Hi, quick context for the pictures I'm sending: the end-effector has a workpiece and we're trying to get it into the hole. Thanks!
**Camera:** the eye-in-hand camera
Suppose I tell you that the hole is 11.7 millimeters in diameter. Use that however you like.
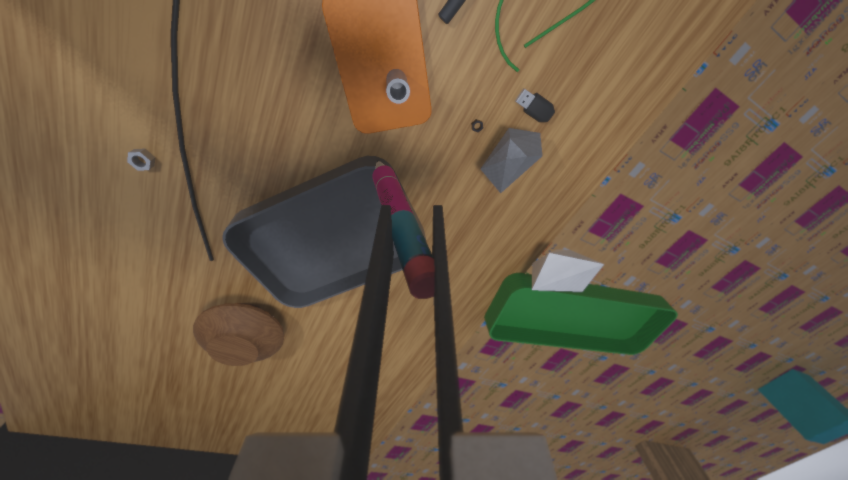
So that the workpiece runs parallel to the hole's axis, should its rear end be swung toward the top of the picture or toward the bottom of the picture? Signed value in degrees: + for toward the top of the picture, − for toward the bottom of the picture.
0
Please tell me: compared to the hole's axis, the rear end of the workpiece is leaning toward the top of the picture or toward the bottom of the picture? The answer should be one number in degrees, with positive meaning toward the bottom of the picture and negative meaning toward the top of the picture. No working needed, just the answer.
0
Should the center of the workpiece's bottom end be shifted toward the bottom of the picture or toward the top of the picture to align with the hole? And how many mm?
up, 14.3 mm
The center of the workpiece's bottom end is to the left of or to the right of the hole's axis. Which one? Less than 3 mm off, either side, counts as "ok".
left
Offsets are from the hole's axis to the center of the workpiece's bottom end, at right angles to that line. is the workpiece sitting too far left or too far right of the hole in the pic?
too far left
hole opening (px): (398, 91)
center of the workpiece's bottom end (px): (377, 161)
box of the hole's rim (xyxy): [389, 82, 406, 100]
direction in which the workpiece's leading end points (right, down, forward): [-0.26, -0.56, 0.78]
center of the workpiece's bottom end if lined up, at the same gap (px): (404, 131)
